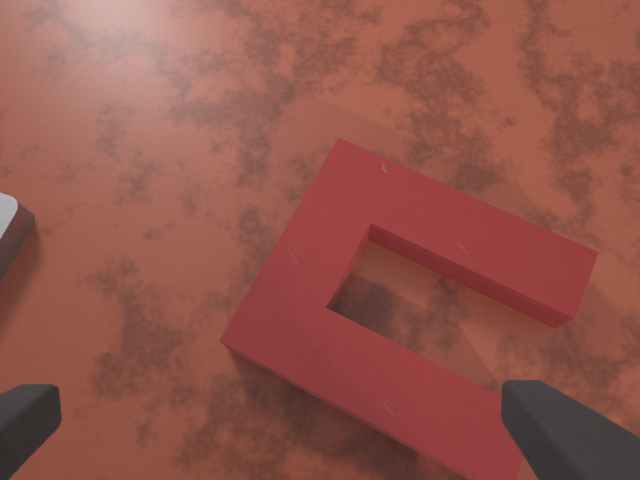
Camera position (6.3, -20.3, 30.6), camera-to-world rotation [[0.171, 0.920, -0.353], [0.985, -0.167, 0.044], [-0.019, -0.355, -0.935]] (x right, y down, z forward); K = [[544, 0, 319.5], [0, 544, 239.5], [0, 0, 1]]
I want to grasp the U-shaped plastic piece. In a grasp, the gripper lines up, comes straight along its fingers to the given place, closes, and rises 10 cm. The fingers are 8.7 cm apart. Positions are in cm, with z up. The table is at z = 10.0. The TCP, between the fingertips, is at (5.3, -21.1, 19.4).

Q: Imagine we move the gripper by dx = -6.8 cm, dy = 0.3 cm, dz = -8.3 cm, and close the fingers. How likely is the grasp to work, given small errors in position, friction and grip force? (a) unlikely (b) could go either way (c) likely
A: a
